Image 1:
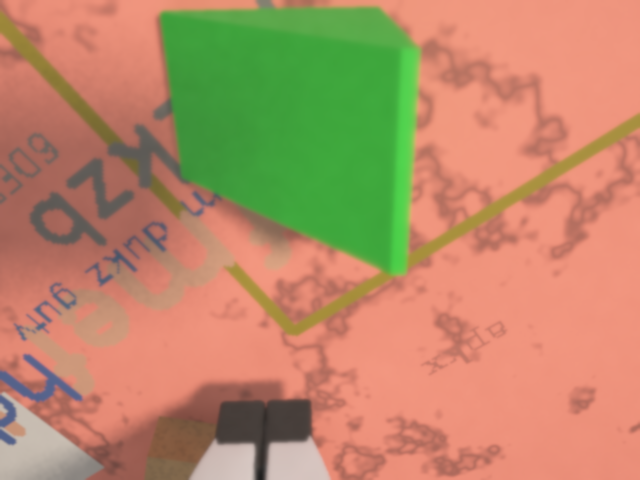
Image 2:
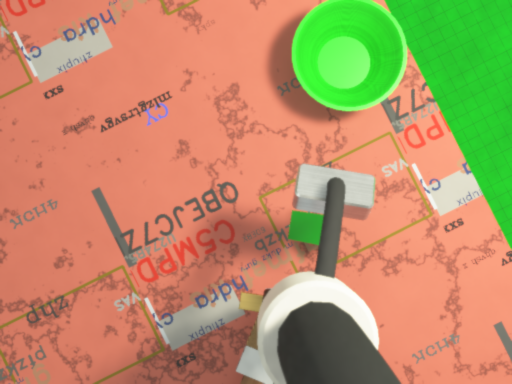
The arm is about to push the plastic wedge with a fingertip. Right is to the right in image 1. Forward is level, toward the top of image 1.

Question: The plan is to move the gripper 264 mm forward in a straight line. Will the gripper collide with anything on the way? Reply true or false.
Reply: true
